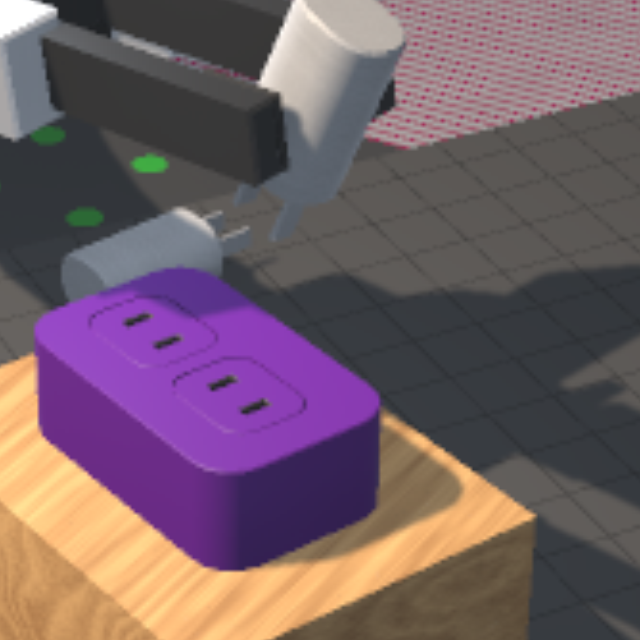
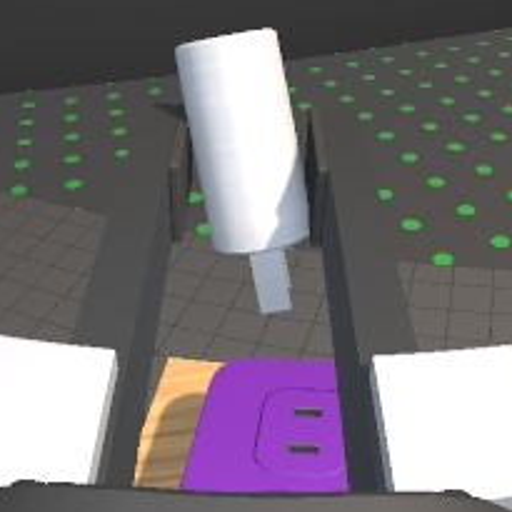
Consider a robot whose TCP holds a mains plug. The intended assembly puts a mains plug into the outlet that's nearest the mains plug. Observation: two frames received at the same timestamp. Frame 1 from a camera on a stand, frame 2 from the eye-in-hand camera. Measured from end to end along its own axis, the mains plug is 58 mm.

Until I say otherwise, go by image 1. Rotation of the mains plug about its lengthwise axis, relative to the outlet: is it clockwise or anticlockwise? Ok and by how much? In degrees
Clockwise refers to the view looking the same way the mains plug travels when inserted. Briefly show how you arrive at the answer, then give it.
Across its tip, its midline runs from [241, 200] to [281, 239]
Matched to the outlet, that would run from [244, 199] to [278, 240]
So it's rolled about 8° anticlockwise
Answer: Anticlockwise, 8 deg

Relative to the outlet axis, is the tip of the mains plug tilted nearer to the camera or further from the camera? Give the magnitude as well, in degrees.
Further, 7 deg

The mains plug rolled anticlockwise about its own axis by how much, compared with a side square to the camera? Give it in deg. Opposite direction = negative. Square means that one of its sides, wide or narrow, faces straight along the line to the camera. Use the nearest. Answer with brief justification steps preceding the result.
Across its tip, its midline runs from [241, 200] to [281, 239]
Square to the camera, that would run from [232, 207] to [289, 233]
So it's rolled about 32° clockwise
Answer: -32

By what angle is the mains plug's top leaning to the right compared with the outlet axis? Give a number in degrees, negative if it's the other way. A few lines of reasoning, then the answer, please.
Tip at [261, 220]
50 mm back along its center line: [339, 45]
If it were straight, that would be at [262, 19]
The difference has a component of 77.3 px to the right
At about 4.63 px/mm, that's 77.3 / 4.63 = 16.7 mm
Its top leans asin(16.7 / 50) = 20° that way, so its tip points to the left
Answer: 20

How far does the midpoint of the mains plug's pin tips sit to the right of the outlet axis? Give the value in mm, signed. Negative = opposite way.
5.1

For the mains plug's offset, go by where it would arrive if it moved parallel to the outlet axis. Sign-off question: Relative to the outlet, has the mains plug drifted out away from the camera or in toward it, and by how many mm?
Out away from the camera, 3.5 mm

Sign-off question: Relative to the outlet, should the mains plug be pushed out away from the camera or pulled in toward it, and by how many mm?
In toward the camera, 3.5 mm

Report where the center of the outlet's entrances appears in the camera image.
[238, 394]

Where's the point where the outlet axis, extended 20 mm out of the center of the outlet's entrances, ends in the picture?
[238, 322]

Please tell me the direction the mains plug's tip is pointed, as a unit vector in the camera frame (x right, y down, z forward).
[-0.32, 0.67, 0.67]

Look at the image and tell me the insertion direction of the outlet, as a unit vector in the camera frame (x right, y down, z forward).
[0.01, 0.80, 0.61]

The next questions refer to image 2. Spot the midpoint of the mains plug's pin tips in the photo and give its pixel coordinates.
[277, 300]

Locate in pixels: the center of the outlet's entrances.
[305, 429]

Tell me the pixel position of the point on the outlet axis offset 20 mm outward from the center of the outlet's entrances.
[305, 379]

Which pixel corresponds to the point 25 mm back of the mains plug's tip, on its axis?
[255, 192]

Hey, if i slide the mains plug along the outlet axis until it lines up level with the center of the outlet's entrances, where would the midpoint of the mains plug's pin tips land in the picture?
[280, 427]

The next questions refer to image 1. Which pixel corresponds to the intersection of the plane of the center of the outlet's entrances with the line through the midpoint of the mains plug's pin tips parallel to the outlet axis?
[260, 386]
